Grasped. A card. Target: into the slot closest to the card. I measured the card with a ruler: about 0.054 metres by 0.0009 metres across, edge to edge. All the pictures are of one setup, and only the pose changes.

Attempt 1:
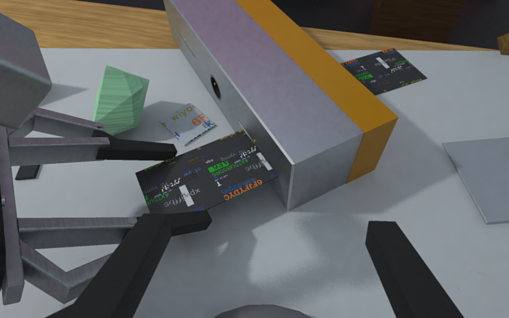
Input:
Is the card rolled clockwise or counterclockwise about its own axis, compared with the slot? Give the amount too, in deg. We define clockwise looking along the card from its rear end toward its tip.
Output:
5° counterclockwise

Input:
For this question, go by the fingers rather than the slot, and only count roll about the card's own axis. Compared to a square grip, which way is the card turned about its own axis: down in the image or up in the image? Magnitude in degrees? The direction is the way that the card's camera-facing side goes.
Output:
5° up

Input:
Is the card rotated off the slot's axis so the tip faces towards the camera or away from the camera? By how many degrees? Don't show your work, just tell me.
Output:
0°

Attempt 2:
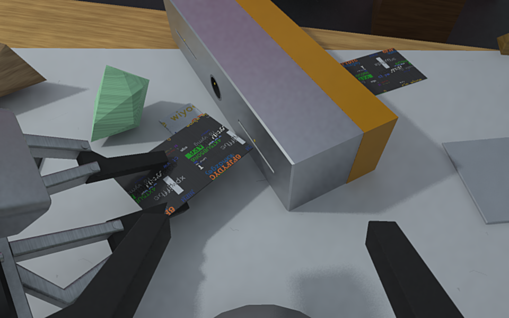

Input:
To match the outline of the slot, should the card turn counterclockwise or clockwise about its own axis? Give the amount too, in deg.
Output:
2° clockwise

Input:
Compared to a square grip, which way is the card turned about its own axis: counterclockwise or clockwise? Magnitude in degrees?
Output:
25° counterclockwise

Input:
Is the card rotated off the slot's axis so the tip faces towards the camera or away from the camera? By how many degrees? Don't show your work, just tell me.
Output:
11° away

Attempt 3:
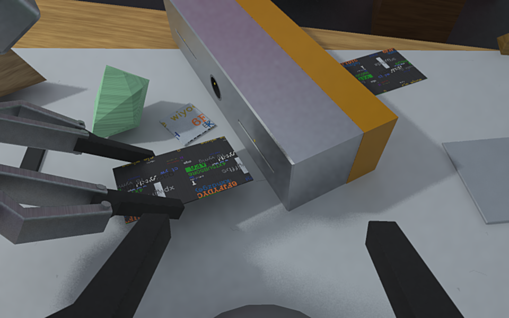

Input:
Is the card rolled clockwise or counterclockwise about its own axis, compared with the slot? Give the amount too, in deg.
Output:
10° counterclockwise

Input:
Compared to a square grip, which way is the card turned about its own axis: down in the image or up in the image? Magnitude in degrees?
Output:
5° down

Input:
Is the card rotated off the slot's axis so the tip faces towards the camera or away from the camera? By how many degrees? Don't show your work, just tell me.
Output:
3° away

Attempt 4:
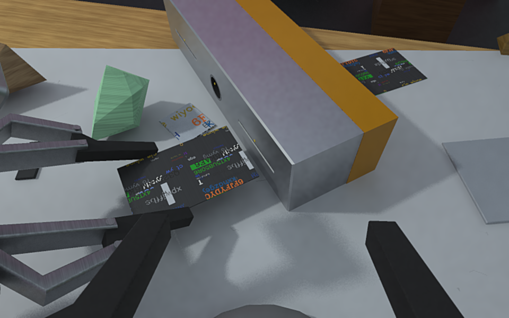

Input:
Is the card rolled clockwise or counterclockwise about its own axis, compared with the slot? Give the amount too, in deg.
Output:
0°

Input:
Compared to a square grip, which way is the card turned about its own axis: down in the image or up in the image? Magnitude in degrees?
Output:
0°

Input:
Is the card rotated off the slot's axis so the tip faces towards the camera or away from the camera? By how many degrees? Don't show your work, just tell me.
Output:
0°

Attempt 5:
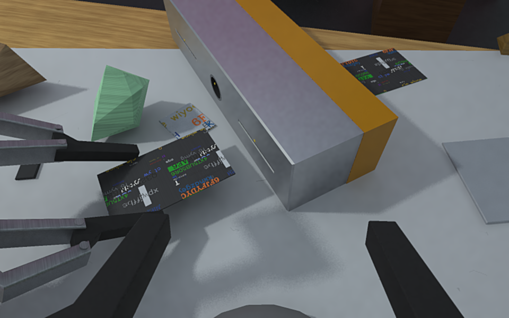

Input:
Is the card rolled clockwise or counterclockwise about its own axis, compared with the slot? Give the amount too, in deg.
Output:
5° counterclockwise

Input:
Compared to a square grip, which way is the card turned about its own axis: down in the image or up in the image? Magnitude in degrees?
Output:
5° up

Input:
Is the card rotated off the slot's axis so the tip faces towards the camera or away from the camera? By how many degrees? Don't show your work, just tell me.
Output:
1° towards

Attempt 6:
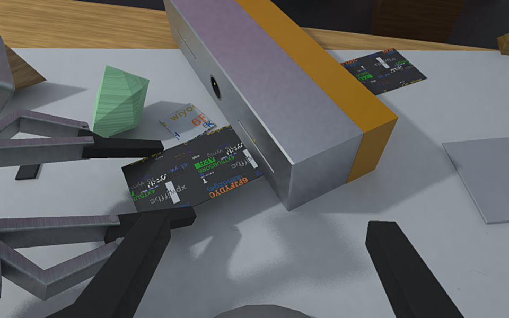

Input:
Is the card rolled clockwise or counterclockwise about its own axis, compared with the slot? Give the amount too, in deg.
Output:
0°

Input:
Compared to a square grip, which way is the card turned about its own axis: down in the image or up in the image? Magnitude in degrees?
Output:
0°

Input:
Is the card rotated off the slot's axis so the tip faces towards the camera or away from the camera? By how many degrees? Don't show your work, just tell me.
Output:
0°

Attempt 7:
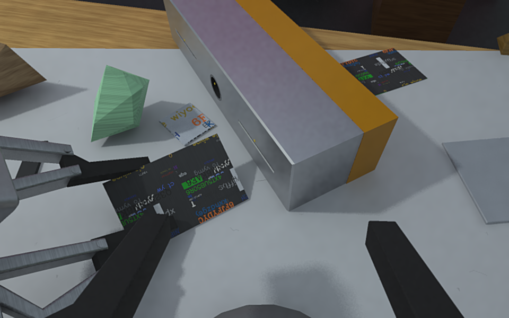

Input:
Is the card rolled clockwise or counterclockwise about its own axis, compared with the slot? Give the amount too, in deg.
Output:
33° clockwise

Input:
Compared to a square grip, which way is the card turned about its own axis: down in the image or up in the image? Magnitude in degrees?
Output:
15° down

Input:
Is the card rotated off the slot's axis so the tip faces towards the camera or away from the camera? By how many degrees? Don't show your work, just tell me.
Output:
1° away
